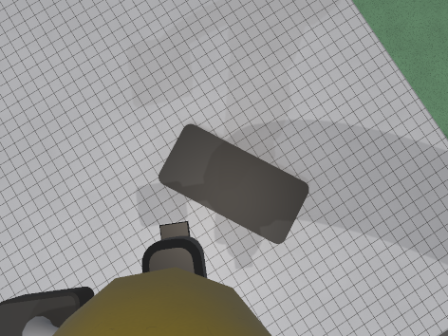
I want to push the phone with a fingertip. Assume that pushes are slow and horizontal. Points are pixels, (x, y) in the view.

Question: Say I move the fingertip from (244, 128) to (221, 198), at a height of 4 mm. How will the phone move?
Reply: It slides, and turns counterclockwise by about 30° (seen from above).
